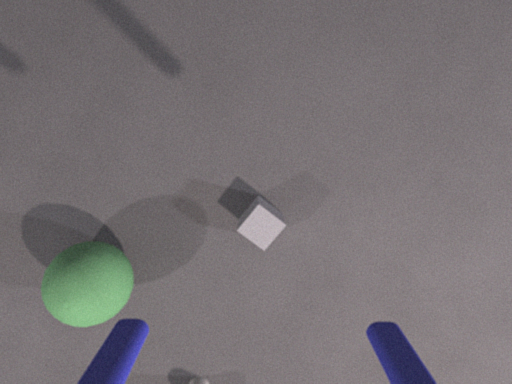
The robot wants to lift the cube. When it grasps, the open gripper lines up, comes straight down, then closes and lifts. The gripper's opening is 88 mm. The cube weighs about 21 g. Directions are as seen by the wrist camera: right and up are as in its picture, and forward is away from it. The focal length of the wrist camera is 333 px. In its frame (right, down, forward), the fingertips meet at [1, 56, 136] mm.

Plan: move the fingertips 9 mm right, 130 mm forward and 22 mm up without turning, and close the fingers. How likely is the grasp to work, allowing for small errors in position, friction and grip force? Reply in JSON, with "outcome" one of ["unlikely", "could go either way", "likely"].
{"outcome": "unlikely"}

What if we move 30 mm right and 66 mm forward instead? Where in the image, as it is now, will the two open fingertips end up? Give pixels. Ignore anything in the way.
[234, 283] and [379, 284]

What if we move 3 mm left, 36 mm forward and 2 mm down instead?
[166, 303] and [337, 305]

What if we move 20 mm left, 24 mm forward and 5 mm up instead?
[125, 295] and [308, 297]

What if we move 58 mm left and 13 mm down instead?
[8, 359] and [224, 361]
